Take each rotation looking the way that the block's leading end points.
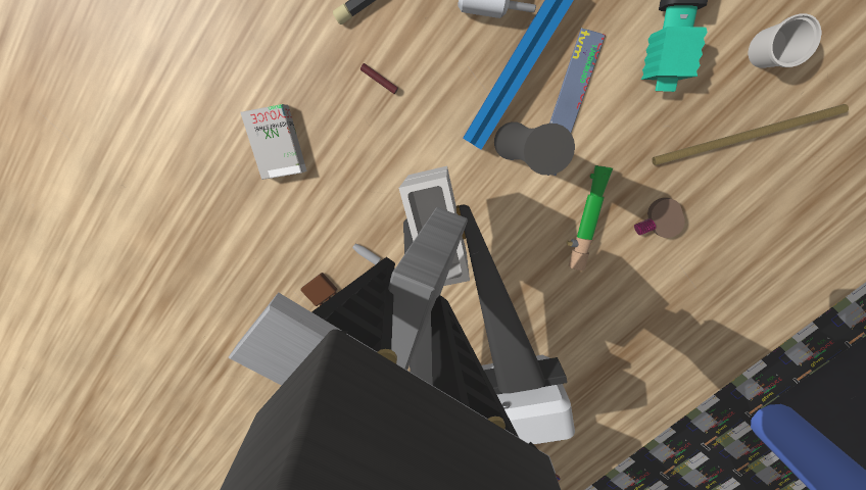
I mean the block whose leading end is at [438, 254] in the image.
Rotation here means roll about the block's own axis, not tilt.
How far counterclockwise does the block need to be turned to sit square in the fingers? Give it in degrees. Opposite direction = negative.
-26
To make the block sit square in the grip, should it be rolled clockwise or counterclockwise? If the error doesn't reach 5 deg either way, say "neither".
Clockwise
